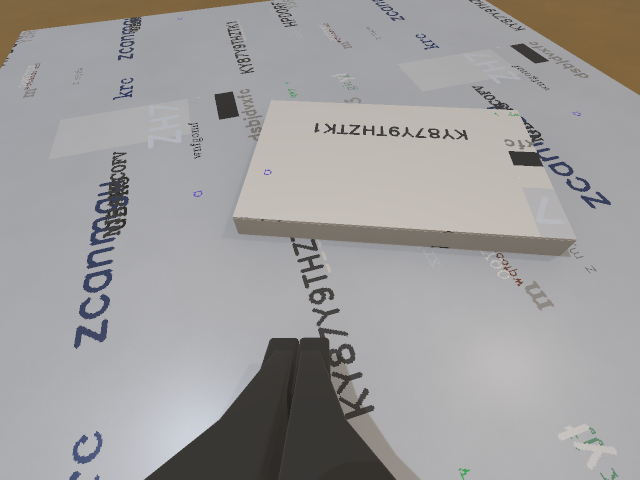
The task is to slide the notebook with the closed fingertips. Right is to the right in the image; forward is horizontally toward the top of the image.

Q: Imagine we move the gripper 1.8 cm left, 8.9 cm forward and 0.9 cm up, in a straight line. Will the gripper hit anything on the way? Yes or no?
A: Yes
